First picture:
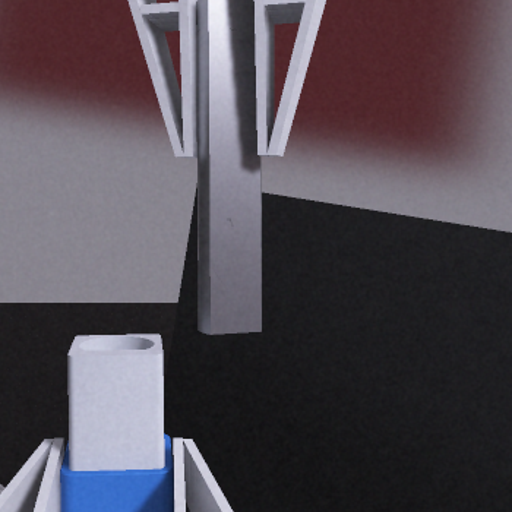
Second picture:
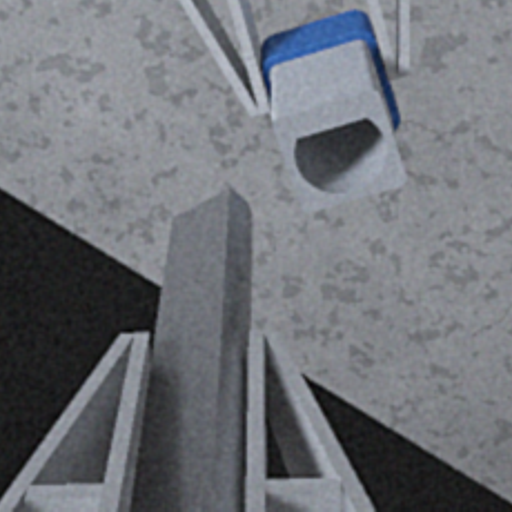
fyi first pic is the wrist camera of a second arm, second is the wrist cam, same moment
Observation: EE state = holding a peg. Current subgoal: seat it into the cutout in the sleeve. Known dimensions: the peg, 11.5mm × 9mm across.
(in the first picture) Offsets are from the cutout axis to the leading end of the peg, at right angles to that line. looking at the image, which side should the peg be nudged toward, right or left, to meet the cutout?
left
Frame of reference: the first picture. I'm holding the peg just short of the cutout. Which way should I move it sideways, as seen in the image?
Left.
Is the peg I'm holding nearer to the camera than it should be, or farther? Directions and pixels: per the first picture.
It's farther than it should be.
